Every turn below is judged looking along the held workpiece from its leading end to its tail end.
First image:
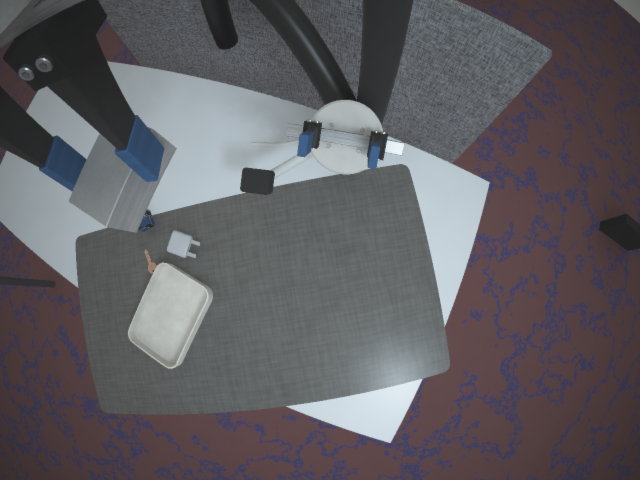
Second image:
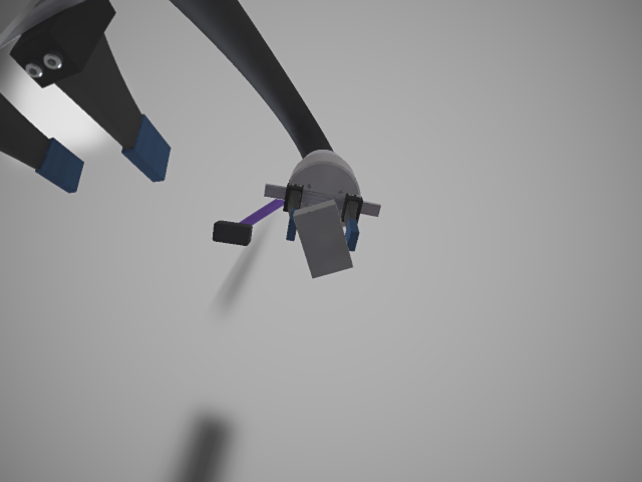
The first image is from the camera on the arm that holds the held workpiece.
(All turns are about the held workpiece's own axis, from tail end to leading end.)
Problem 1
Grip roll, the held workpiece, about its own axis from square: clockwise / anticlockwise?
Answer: anticlockwise
